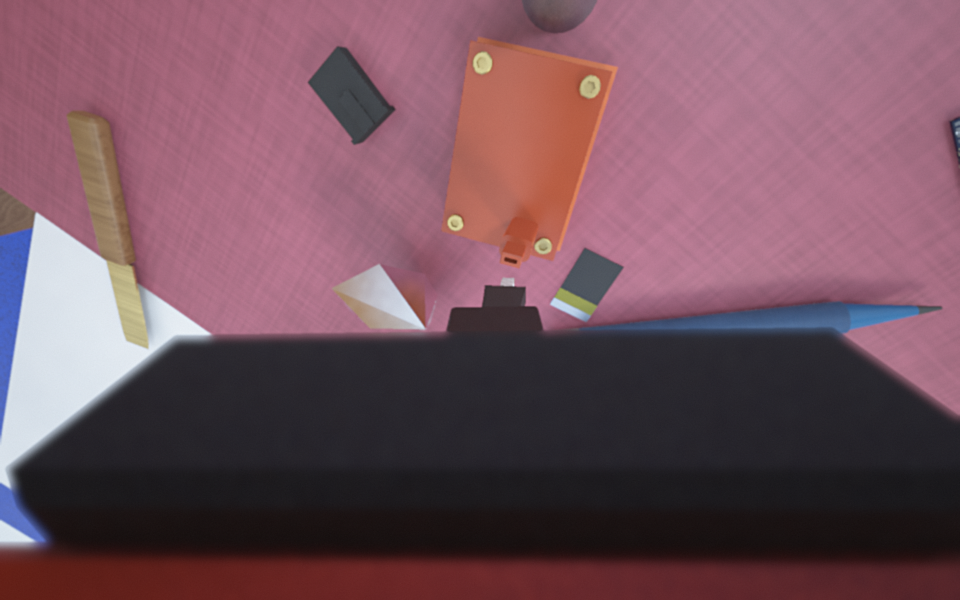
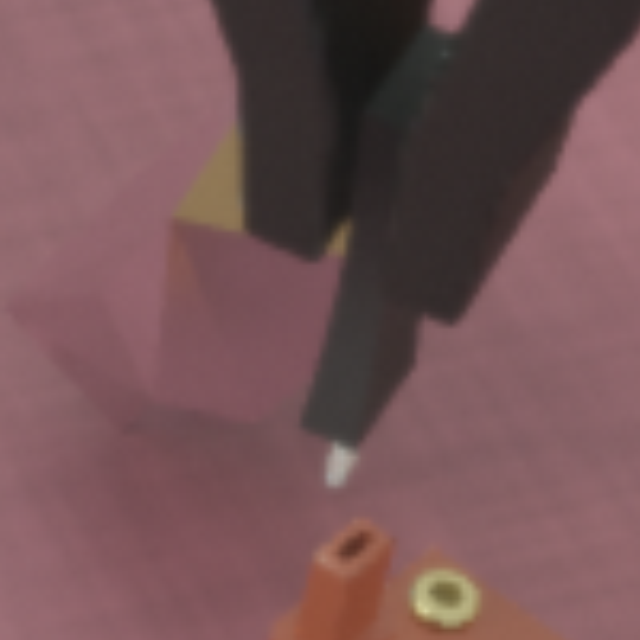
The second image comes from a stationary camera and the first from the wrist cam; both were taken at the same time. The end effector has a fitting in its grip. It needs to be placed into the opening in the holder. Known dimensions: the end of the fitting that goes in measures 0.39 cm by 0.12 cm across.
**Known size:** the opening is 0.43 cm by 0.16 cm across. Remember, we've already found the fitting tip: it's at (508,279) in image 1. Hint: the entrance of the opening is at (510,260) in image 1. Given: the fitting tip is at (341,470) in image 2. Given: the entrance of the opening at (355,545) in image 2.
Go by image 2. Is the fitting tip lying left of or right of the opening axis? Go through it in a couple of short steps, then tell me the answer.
Tip at (341,470), opening at (355,545)
Gap along the axis ≈ 8.7 mm
Pushed straight in, it lands at (325,538)
Its miss has a component of 31.5 px left
Scale that way ≈ 11.68 px/mm
Offset = 31.5 / 11.68 = 2.7 mm
So: Left

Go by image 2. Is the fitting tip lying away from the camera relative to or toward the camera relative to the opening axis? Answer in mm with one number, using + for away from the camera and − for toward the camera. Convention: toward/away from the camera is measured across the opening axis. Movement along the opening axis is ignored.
0.0

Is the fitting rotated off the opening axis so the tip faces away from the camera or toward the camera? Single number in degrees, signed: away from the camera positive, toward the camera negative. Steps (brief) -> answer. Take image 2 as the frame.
If it were straight, the fitting would be seen about 44° from end-on
It's seen about 40° from end-on
Its back end leans 44 - 40 = 4° toward the camera, so its tip points away from the camera
So: 4

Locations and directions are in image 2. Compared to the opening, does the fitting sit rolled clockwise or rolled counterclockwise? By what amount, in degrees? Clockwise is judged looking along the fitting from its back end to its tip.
Counterclockwise, 13°

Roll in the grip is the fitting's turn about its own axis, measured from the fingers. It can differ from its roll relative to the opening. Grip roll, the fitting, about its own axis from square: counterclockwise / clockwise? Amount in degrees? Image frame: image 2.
0°
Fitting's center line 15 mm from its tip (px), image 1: (503,302)
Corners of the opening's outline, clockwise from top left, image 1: (504,256), (517,260), (516,264), (503,261)
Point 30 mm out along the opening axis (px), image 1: (492,304)
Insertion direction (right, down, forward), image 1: [0.22, -0.46, 0.86]
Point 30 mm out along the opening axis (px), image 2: (415,304)
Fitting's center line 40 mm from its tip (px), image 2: (408,155)
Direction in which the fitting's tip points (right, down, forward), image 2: [-0.04, 0.59, 0.81]
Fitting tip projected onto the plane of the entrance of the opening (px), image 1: (512,268)
